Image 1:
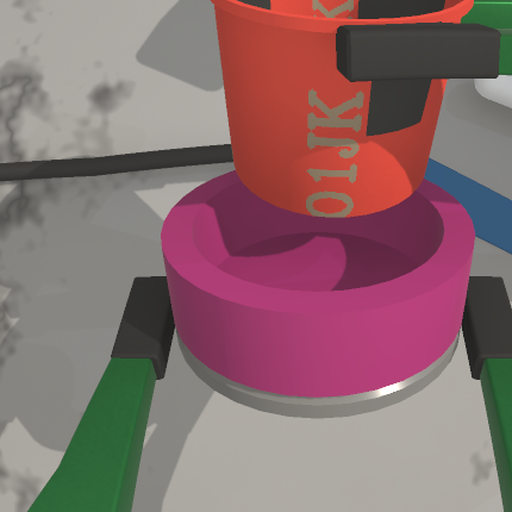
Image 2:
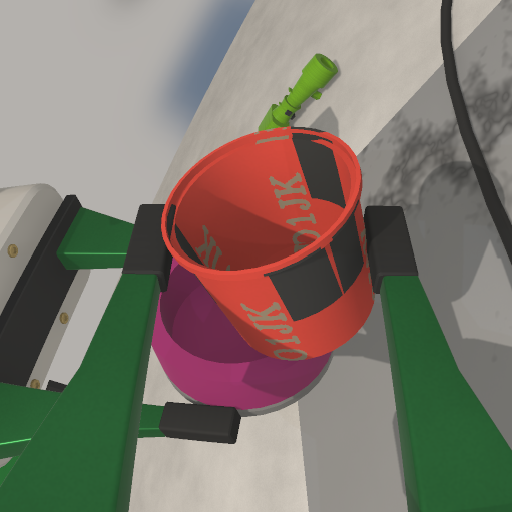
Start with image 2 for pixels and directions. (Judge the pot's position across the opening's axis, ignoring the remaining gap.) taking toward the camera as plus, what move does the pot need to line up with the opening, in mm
-7.6 mm

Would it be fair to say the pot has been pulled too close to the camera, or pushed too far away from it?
pulled

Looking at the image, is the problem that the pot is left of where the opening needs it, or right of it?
It's right of it.

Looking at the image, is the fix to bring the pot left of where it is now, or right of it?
The fix is to bring it left.

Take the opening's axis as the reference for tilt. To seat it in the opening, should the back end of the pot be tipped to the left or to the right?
right

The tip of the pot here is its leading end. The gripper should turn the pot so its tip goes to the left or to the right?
So the tip goes to the left.

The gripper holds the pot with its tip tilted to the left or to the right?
The tip is tilted to the right.
